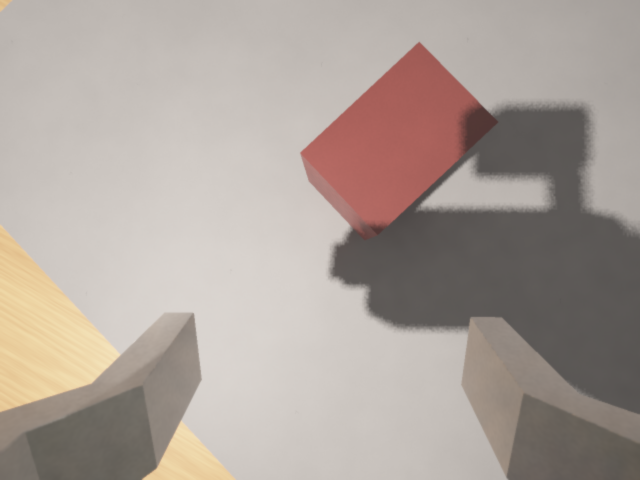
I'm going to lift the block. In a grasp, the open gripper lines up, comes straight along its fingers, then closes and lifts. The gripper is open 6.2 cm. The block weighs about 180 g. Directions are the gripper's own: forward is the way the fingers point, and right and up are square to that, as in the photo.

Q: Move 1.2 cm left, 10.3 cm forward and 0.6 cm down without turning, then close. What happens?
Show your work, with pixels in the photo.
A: Open fingertips: (245, 238) and (369, 239)
Their height above the table: 2.9 cm
Way in: a finger hits the block at (375, 235).
Answer: A finger hits the block on the way in.
